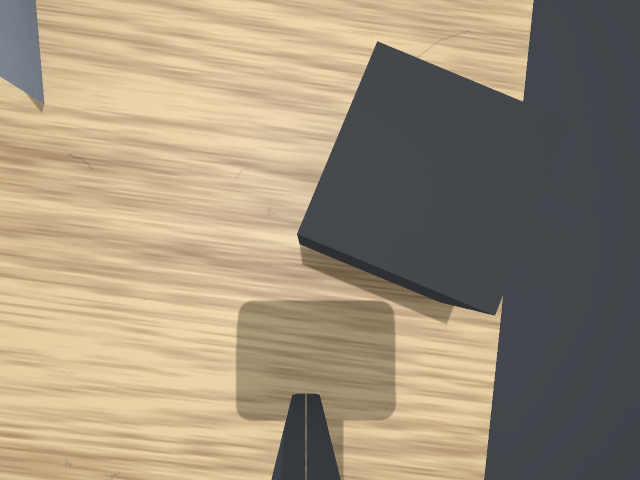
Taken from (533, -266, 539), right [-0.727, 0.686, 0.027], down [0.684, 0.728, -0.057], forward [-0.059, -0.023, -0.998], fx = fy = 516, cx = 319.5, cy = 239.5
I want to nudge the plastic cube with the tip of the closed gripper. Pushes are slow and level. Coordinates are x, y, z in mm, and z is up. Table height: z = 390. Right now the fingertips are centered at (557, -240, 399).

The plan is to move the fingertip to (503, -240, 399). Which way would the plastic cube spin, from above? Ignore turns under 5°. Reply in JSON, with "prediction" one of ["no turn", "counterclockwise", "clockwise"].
{"prediction": "counterclockwise"}
